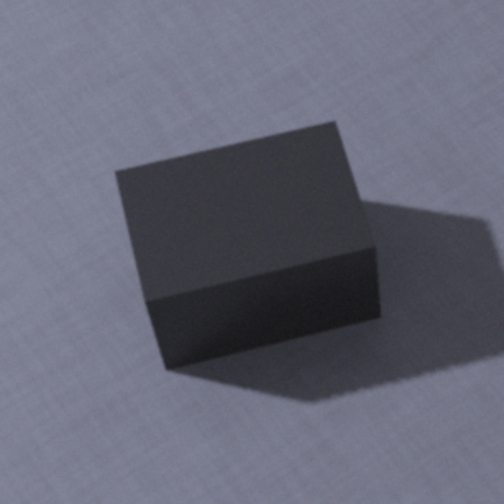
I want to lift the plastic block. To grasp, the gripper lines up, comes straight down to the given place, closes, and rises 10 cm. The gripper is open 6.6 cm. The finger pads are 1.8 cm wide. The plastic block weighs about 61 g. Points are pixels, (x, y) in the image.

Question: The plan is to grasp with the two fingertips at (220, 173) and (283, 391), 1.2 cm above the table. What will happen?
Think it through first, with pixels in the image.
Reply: Way in: clear.
The fingers overlap it by 2.0 cm from their tips.
Width at the pads: 3.8 cm
Once gripped, the pads press on it head-on.
Weight: about 61 g
Center of mass: (250, 245), 0.2 cm horizontally from the middle of where it's gripped
The pads can hold that.
Answer: It's held firmly, and lifts cleanly.
